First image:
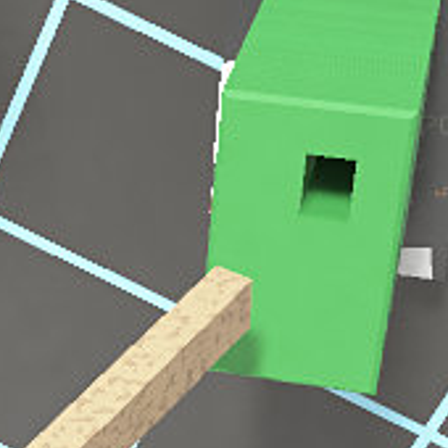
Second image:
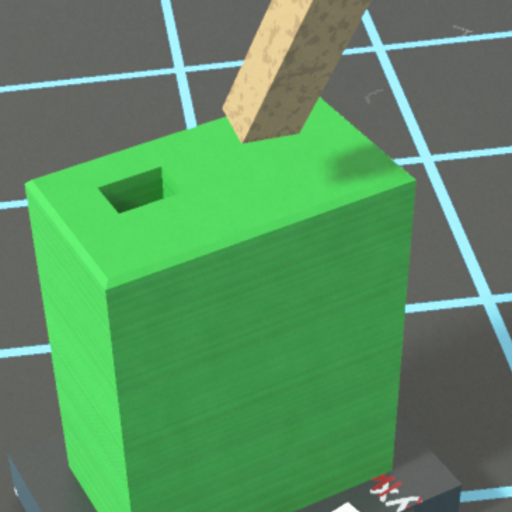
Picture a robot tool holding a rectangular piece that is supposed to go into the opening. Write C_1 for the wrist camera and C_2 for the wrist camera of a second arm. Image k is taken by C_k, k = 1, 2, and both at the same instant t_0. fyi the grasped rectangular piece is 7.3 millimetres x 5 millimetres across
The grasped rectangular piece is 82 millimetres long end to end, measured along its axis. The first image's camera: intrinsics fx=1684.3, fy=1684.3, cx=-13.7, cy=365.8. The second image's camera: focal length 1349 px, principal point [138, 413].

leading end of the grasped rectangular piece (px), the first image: [233, 296]
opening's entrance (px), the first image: [327, 188]
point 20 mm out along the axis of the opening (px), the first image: [306, 261]
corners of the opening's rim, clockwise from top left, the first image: [306, 153], [356, 160], [348, 223], [298, 216]
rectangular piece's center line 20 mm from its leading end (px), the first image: [140, 388]
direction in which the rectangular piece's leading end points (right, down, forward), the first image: [0.62, -0.55, 0.56]
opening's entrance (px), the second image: [140, 189]
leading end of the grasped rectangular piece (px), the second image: [261, 121]
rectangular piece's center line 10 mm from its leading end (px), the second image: [293, 55]
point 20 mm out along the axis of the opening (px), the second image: [126, 31]
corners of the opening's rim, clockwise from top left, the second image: [97, 187], [161, 166], [184, 191], [118, 214]
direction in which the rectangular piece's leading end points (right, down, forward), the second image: [-0.26, 0.49, 0.83]
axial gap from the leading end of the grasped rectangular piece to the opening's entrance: 10.2 mm
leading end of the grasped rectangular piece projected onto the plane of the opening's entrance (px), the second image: [262, 198]
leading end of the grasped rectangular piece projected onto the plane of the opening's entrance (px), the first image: [246, 259]
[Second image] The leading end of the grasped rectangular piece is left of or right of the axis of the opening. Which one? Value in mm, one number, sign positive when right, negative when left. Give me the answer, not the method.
13.8
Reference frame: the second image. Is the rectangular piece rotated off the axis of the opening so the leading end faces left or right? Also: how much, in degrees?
19° left
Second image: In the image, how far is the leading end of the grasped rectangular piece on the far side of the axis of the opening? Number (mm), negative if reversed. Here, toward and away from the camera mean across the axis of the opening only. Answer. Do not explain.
-3.2
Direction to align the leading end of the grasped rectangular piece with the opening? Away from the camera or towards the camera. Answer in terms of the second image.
away
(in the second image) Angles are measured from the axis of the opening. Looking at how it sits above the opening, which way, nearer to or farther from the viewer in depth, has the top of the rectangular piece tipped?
Toward the viewer
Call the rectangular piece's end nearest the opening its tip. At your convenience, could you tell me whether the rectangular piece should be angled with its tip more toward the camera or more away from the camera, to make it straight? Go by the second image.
Toward
